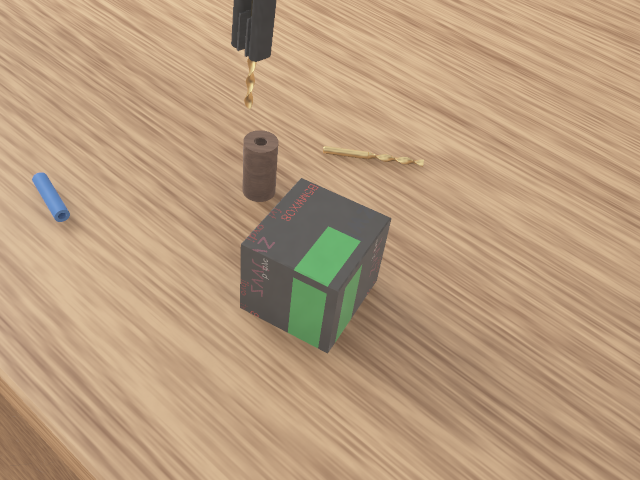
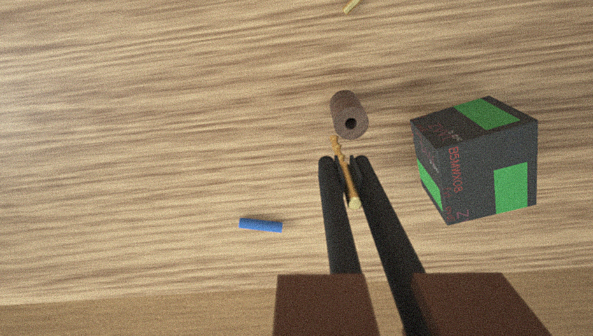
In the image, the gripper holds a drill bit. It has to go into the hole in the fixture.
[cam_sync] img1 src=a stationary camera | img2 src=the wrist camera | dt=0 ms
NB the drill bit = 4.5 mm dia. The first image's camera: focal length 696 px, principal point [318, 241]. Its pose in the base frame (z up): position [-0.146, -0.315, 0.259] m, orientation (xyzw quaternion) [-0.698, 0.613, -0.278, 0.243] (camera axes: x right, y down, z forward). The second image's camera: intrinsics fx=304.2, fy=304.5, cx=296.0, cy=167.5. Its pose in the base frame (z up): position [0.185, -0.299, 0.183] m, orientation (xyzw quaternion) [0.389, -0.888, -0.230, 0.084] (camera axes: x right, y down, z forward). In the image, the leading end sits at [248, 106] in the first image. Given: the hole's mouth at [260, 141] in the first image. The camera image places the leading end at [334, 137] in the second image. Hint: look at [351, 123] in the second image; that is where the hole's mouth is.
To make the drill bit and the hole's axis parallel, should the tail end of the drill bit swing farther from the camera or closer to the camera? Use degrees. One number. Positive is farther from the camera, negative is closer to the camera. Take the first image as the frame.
-1
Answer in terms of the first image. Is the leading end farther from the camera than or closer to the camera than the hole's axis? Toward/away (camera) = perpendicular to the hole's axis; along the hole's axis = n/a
farther
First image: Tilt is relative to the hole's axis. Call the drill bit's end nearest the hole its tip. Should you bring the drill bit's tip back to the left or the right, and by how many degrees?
The right, 3°
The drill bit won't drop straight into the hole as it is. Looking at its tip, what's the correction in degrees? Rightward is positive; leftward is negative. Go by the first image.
+3°
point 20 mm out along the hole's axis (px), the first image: [262, 108]
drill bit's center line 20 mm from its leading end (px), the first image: [251, 71]
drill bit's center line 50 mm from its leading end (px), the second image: [350, 190]
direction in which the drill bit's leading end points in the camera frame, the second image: [0.01, -0.43, 0.90]
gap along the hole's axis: 16 mm
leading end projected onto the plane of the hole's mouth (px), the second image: [331, 125]
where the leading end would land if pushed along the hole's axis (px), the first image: [247, 131]
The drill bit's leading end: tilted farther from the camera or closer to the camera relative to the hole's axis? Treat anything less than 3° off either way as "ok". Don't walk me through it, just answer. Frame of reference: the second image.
ok
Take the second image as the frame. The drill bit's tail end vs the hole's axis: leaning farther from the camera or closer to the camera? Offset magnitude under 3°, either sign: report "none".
none
